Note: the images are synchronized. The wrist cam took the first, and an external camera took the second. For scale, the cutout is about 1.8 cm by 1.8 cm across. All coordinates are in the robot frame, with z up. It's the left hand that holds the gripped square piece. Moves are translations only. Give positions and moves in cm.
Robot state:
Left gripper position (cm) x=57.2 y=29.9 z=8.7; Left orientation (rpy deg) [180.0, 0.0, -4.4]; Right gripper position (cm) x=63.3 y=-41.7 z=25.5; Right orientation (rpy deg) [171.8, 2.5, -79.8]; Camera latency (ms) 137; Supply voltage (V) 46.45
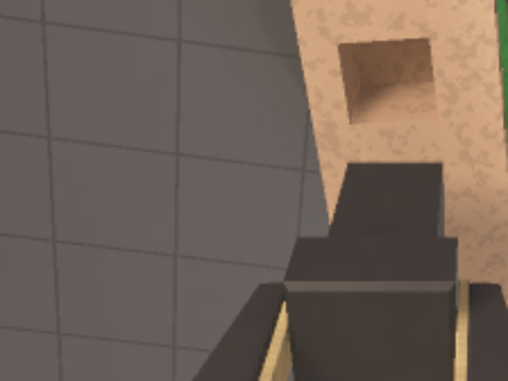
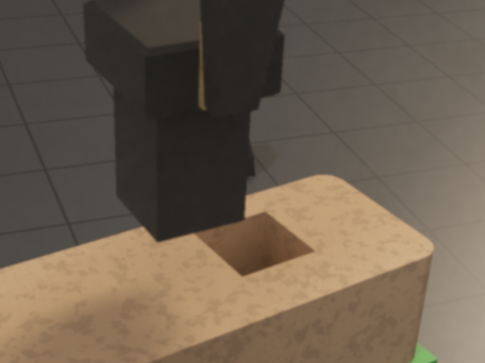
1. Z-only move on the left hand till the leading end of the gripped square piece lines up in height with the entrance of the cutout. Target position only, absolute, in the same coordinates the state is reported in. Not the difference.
x=57.2 y=29.9 z=7.3
